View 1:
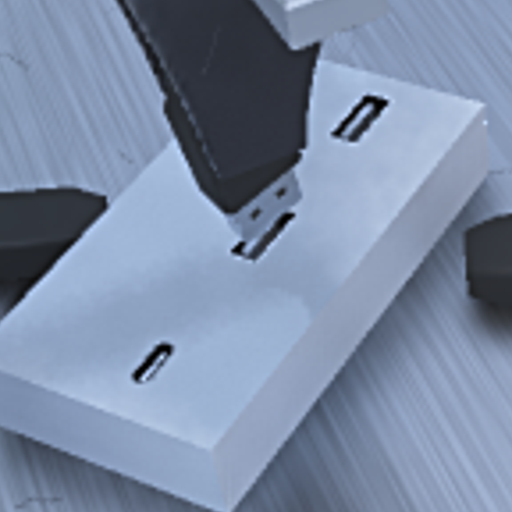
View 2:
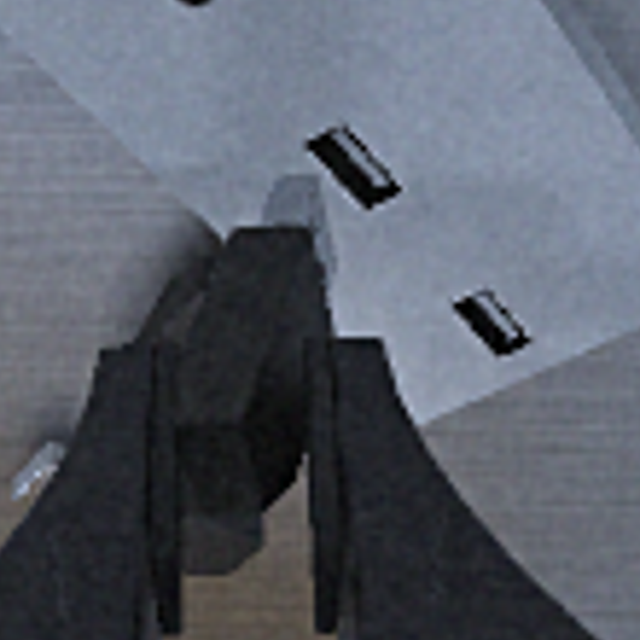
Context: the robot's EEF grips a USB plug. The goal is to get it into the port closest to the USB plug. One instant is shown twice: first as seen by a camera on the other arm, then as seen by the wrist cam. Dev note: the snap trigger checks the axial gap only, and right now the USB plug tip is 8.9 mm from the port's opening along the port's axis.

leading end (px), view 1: (266, 212)
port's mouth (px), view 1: (263, 233)
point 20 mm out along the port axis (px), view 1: (243, 138)
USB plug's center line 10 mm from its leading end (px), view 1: (253, 179)
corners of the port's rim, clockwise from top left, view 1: (270, 205), (296, 213), (256, 261), (229, 253)
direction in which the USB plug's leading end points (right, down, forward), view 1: [0.13, 0.42, 0.90]
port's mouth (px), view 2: (354, 167)
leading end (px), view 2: (308, 222)
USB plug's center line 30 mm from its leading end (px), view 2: (244, 400)
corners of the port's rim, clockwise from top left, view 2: (303, 143), (343, 121), (404, 191), (365, 211)
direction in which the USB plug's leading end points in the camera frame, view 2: [0.23, -0.65, 0.72]
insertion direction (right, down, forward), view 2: [-0.02, -0.79, 0.61]
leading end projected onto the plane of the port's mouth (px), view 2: (303, 166)
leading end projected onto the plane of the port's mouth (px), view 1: (275, 254)

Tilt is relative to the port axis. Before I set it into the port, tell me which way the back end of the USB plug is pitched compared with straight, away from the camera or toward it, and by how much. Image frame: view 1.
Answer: Toward the camera by 17°

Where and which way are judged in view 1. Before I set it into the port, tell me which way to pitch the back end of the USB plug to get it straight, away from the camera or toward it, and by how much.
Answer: Away from the camera by 17°

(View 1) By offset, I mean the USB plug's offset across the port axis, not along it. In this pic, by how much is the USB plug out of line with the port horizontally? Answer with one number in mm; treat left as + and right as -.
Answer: -1.2 mm

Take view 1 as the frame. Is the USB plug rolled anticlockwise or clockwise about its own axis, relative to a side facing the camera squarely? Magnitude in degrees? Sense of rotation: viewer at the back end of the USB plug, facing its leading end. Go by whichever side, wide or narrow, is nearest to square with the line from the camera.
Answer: anticlockwise, 21°

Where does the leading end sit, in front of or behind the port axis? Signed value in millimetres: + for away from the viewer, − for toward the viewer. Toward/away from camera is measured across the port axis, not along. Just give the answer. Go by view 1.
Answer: -5.6

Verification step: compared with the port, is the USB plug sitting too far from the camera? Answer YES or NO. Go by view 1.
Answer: NO

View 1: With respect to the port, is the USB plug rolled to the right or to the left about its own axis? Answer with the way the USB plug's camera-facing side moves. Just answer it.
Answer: left

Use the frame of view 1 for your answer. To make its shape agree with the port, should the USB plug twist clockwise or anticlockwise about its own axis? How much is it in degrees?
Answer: anticlockwise, 21°

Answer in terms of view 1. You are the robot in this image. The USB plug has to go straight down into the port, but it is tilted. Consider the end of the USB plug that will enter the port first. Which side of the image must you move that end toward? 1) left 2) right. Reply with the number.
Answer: 1

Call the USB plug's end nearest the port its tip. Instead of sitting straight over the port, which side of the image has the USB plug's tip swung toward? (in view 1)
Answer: Right

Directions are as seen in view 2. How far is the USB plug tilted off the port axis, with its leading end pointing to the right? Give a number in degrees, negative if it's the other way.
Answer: 13

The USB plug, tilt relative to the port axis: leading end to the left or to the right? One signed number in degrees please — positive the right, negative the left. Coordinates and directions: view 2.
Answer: 13
